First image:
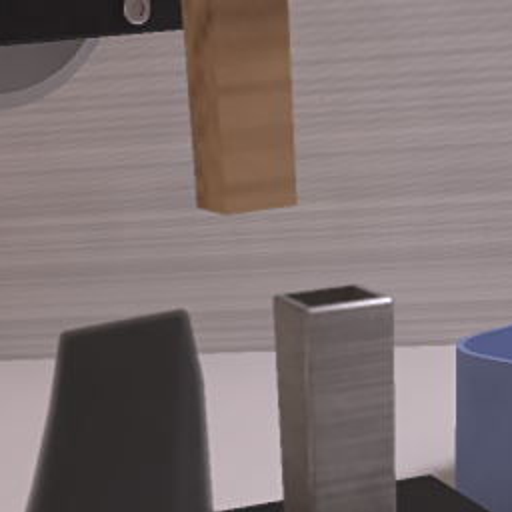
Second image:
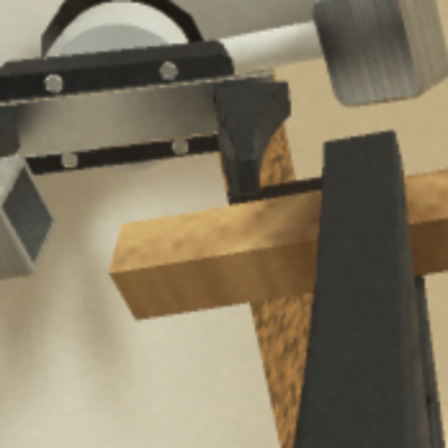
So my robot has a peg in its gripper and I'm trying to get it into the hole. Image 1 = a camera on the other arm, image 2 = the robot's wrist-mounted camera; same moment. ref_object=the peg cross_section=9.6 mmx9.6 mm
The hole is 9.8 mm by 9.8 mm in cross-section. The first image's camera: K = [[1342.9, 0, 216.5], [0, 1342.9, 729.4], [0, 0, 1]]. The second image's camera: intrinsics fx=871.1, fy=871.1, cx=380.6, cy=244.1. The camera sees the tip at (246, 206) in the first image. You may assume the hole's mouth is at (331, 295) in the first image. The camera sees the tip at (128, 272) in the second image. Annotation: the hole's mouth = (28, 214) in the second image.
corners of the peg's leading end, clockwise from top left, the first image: (196, 208), (265, 198), (297, 205), (226, 215)
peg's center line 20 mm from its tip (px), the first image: (235, 27)
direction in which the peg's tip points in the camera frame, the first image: [0.07, 0.88, 0.48]
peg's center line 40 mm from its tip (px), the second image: (414, 225)
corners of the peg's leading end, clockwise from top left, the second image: (121, 224), (146, 271), (136, 320), (108, 273)
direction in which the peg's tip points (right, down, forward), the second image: [-0.98, 0.16, 0.09]
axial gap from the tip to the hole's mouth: 11.4 mm
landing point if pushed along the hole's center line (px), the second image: (50, 285)
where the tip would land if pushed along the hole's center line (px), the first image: (251, 300)
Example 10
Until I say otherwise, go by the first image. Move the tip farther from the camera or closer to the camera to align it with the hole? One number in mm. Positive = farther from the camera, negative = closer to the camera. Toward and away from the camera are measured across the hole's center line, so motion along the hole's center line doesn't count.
-0.6
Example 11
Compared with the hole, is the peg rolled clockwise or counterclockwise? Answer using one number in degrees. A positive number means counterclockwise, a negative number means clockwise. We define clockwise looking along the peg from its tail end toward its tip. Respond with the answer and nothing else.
+5.4
